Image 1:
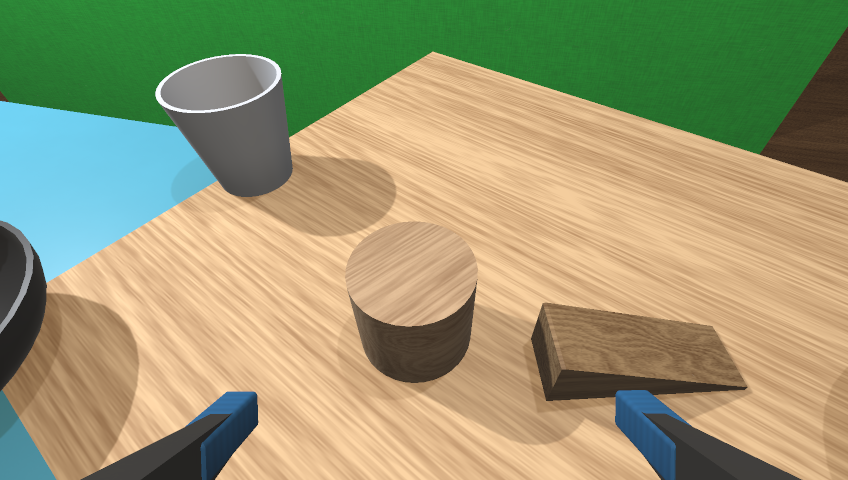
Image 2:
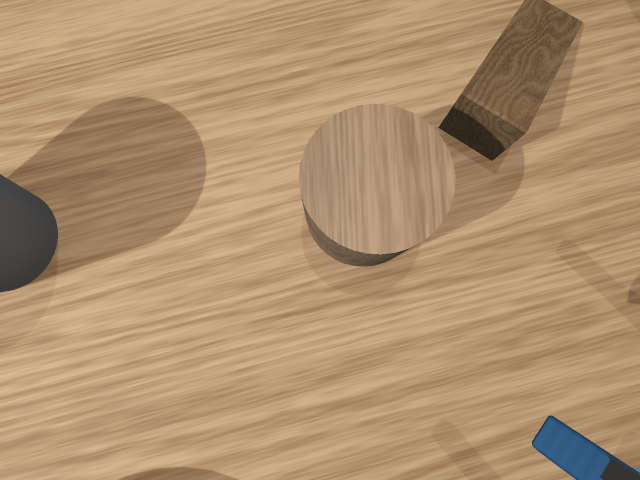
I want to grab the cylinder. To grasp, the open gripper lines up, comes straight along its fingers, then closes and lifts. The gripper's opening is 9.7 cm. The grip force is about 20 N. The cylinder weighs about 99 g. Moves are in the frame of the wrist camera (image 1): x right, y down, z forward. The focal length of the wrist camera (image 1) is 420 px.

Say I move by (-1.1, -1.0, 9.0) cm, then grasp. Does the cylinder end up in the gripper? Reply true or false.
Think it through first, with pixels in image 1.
Open fingertips: (307, 313) and (507, 312)
Their height above the table: 3.5 cm
Way in: clear.
The fingers overlap it by 2.9 cm from their tips.
Width at the pads: 5.8 cm
Once gripped, the pads press on it about 15° from head-on.
Weight: about 99 g
Center of mass: (413, 302)
The pads can hold that.
Answer: true

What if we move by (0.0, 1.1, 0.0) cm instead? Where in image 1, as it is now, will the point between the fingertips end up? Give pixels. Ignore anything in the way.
(434, 448)

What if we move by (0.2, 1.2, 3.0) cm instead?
(437, 407)

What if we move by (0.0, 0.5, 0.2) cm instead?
(434, 423)

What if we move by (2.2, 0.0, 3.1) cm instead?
(496, 372)

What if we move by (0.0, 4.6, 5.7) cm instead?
(431, 465)

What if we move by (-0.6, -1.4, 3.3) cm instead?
(414, 331)
